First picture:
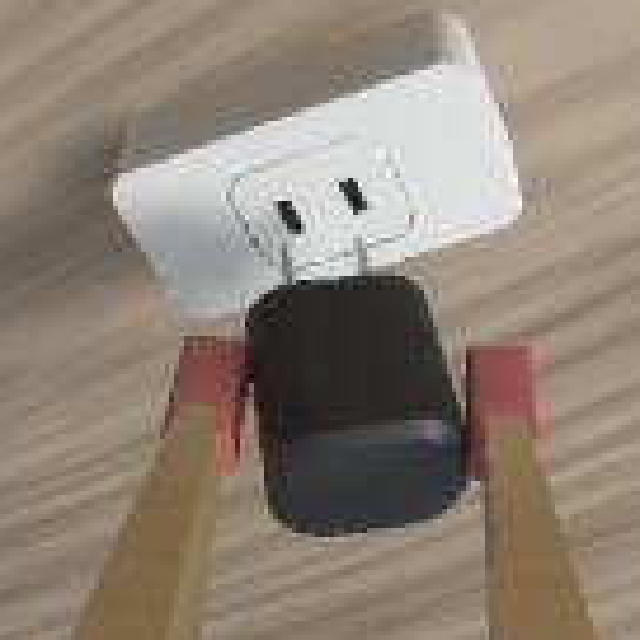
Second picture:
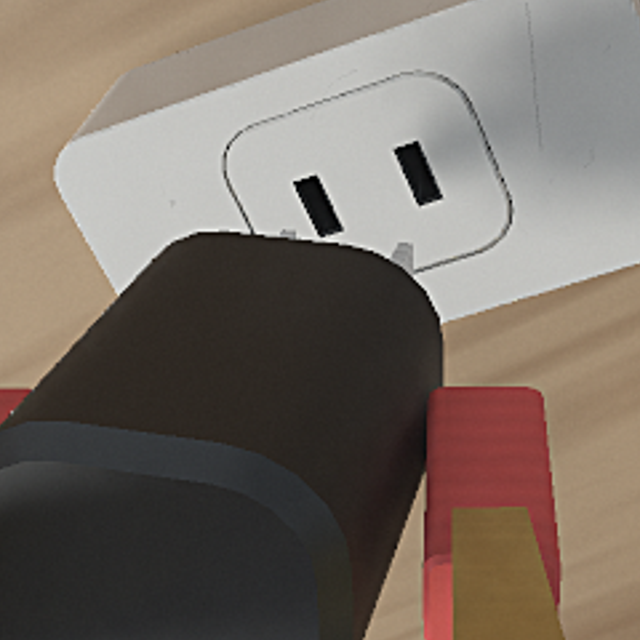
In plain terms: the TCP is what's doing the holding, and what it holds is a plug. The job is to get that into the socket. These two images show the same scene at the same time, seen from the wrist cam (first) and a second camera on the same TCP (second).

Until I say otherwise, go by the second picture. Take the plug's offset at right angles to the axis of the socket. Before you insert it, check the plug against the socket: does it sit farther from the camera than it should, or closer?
Farther
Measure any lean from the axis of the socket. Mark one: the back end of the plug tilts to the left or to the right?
left
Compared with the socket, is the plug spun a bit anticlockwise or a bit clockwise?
clockwise
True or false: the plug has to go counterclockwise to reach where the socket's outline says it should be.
True.
